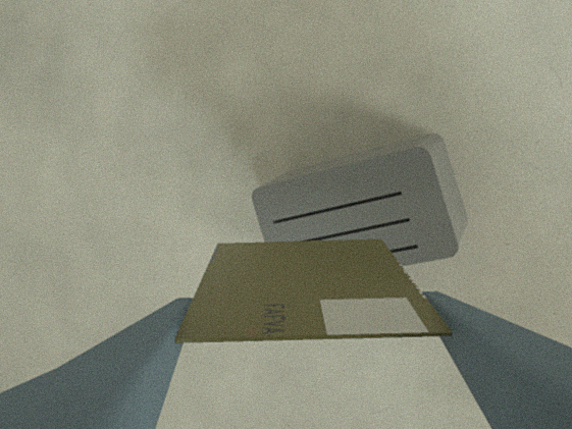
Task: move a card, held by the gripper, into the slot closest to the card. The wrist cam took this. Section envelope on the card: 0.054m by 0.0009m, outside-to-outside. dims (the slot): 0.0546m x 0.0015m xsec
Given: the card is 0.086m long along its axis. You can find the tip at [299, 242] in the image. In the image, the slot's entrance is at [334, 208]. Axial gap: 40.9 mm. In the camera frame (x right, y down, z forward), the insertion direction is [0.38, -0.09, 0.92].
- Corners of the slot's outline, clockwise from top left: [274, 220], [398, 191], [399, 195], [275, 223]
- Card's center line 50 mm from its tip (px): [305, 285]
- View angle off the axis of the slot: 22°
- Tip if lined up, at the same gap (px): [298, 238]
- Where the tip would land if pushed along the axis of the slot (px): [335, 211]
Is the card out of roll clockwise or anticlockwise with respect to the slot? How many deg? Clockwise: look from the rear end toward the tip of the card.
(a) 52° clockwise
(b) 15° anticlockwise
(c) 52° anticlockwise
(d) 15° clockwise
d
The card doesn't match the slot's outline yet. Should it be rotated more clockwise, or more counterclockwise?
It should be rotated more counterclockwise.
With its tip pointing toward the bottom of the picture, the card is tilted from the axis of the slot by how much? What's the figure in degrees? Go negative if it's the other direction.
6
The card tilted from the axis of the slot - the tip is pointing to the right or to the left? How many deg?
Left, 22°
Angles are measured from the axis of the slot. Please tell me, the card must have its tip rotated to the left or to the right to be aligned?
To the right.
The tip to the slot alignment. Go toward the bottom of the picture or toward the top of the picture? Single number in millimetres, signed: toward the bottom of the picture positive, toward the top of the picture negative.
-1.2
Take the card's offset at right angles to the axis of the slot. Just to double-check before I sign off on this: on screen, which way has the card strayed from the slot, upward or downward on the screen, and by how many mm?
Downward, 1.2 mm
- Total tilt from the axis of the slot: 23°
